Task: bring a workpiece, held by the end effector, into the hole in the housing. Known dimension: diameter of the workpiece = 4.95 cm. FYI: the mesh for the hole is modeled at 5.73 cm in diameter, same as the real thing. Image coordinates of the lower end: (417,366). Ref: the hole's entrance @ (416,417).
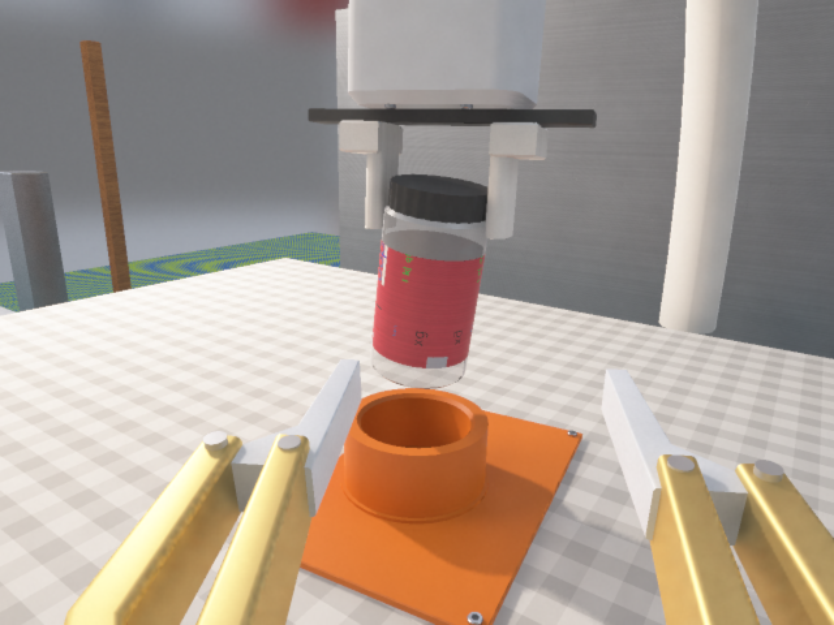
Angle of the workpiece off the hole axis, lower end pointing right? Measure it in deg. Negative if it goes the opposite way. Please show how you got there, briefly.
Lower end at (417,366)
50 mm back along its center line: (429,275)
If it were straight, that would be at (419,272)
The difference has a component of 9.8 px right
At about 2.05 px/mm, that's 9.8 / 2.05 = 4.8 mm
Its top leans asin(4.8 / 50) = 6° that way, so its lower end points left
=> -6
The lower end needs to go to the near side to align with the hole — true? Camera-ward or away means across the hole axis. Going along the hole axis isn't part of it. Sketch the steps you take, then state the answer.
Lower end at (417,366), hole at (416,417)
Gap along the axis ≈ 25.6 mm
Pushed straight in, it lands at (416,411)
Its miss has a component of 6.7 px to the far side
Scale that way ≈ 0.87 px/mm
Offset = 6.7 / 0.87 = 7.7 mm
=> yes
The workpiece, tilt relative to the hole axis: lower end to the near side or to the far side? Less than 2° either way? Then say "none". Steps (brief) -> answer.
If it were straight, the workpiece would be seen about 68° from end-on
It's seen about 62° from end-on
Its top leans 68 - 62 = 6° to the near side, so its lower end points to the far side
=> far side
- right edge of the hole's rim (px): (471,419)
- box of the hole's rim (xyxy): [360, 394, 471, 445]
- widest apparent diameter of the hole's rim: 110 px
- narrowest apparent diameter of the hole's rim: 51 px
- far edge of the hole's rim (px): (416,394)
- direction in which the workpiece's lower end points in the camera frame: [-0.12, 0.92, 0.38]
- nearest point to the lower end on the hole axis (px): (417,372)
